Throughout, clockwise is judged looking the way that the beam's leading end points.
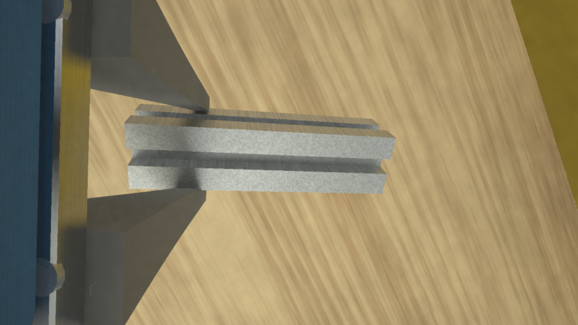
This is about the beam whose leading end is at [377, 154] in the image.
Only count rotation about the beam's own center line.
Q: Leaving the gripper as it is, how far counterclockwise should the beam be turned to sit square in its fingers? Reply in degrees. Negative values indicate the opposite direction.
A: 22
